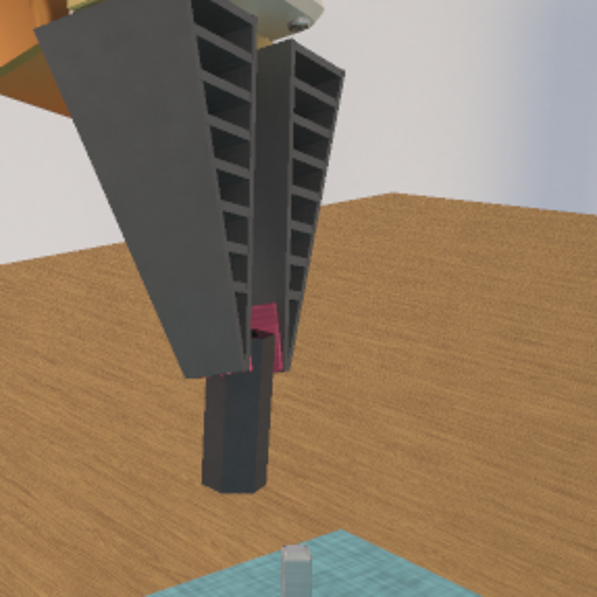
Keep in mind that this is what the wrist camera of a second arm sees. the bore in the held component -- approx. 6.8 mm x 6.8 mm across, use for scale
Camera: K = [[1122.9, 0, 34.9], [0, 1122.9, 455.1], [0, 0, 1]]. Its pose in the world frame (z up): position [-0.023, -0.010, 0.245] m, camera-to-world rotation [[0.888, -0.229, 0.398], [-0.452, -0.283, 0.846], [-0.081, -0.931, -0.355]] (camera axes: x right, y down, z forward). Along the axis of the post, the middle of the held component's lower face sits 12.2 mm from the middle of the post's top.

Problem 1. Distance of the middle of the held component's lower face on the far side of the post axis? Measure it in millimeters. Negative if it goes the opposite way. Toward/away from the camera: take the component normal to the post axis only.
8.2

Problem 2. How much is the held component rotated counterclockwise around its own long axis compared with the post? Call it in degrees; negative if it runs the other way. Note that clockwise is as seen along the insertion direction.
4

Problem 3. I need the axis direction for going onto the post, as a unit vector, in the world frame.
[0.00, 0.00, -1.00]

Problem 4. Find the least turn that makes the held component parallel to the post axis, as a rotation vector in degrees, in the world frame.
[2, -6, 0]

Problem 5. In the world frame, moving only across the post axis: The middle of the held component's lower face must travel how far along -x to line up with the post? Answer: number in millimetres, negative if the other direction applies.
-6.0

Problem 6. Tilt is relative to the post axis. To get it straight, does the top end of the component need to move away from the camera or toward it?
Toward

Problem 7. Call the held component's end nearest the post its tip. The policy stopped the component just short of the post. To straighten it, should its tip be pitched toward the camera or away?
Its tip should be pitched away from the camera.

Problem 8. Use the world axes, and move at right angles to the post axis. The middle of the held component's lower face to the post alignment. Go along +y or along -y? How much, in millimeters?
14.9 mm -y

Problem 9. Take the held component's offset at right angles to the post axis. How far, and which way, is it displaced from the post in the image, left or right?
13.9 mm left

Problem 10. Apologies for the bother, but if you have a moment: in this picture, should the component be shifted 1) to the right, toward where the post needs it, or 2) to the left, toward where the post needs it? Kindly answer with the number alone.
1

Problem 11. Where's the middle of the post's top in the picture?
(296, 548)

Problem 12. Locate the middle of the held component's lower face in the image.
(233, 485)

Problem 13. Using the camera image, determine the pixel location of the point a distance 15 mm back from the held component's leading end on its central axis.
(237, 422)

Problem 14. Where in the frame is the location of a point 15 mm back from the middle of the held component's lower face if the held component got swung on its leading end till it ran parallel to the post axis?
(232, 424)

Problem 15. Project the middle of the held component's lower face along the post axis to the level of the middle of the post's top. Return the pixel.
(234, 532)
